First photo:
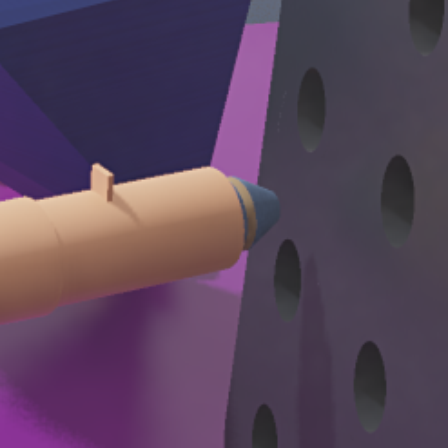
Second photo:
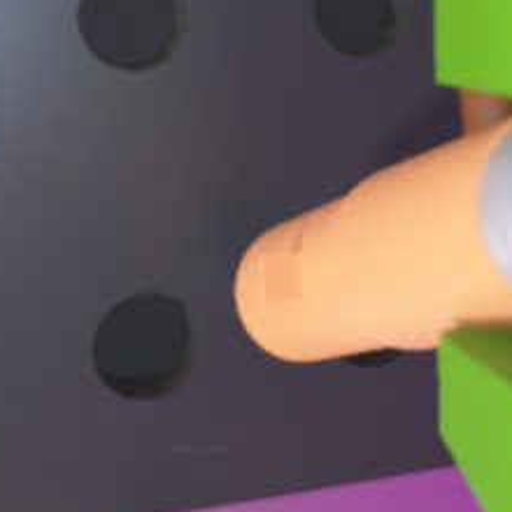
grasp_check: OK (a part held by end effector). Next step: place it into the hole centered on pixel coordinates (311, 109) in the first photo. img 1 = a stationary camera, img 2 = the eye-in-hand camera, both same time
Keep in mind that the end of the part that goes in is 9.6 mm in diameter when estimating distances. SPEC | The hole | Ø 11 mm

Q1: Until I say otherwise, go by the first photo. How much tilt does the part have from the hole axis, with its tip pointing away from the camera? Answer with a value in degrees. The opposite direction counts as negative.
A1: 14.3

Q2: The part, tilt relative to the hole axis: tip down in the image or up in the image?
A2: up

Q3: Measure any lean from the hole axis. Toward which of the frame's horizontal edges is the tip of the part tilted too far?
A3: Toward the top edge

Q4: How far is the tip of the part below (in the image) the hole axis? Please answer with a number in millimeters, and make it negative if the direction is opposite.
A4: 13

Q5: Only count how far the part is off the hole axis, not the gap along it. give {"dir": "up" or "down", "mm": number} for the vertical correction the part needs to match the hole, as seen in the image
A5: {"dir": "up", "mm": 13}

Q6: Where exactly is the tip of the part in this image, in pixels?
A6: (271, 206)

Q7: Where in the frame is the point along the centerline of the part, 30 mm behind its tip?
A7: (69, 249)

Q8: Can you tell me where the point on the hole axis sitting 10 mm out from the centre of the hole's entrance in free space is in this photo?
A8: (237, 107)

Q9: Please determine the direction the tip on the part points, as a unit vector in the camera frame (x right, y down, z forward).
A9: [0.84, -0.13, 0.52]

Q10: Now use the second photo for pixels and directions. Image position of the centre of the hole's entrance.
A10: (148, 346)

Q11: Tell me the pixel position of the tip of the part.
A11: (274, 299)

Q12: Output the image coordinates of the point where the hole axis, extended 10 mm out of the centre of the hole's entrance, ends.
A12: (166, 371)

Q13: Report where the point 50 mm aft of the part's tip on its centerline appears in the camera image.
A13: (497, 231)

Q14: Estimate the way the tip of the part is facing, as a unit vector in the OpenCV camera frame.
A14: [-0.45, 0.25, 0.86]

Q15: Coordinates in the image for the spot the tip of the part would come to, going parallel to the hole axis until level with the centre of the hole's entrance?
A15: (262, 288)

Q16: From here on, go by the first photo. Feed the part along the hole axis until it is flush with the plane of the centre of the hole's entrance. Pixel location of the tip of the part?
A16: (309, 207)

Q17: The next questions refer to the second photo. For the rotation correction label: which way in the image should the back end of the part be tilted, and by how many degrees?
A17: Left, 4.7°

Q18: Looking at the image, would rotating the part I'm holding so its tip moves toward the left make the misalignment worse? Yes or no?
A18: Yes
